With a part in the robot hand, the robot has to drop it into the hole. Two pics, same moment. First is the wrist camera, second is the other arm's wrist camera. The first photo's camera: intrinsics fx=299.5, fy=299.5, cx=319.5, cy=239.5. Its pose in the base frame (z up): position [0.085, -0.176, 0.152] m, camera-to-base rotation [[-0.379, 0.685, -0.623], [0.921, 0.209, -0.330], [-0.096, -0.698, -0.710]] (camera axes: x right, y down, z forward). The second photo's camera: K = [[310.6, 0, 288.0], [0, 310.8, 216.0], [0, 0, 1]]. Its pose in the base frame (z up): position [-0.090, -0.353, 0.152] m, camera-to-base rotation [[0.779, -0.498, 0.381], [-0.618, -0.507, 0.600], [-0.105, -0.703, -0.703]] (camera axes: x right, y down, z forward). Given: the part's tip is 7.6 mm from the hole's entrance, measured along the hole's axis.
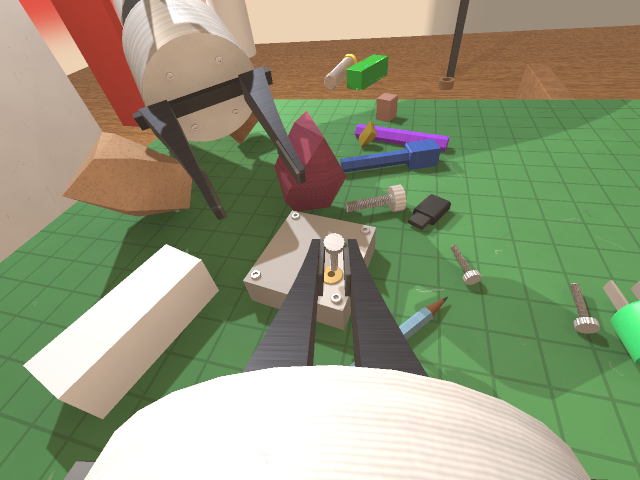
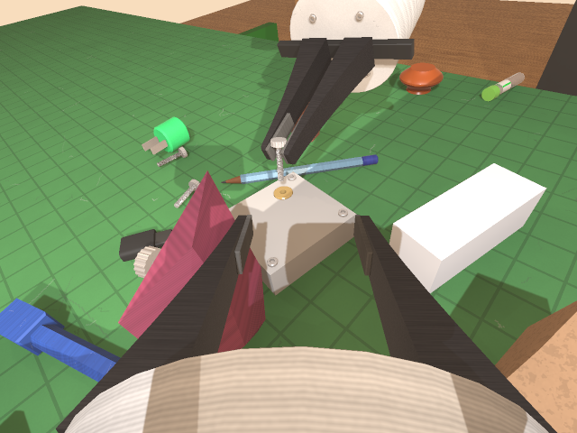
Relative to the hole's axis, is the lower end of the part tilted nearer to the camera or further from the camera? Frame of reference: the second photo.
Nearer

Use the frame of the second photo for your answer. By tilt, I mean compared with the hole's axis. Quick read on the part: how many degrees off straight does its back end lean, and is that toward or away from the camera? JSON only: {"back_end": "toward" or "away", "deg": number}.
{"back_end": "away", "deg": 12}

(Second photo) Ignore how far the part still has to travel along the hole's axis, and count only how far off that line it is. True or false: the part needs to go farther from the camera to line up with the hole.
False

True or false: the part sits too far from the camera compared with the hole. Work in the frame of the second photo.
True
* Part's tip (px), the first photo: (333, 268)
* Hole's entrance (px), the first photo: (331, 273)
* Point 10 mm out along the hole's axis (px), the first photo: (330, 262)
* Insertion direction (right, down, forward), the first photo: [0.10, 0.70, 0.71]
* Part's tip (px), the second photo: (280, 180)
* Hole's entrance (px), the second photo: (283, 191)
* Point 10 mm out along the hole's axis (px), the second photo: (281, 179)
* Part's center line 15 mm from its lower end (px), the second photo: (279, 158)
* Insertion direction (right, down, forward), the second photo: [0.11, 0.70, 0.70]
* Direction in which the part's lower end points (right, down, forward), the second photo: [0.04, 0.84, 0.53]
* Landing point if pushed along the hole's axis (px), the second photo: (282, 189)
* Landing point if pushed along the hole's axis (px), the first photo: (334, 277)

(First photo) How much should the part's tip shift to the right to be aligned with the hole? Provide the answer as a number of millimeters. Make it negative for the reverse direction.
-2

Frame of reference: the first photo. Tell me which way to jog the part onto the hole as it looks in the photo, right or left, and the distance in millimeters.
Left, 2 millimeters
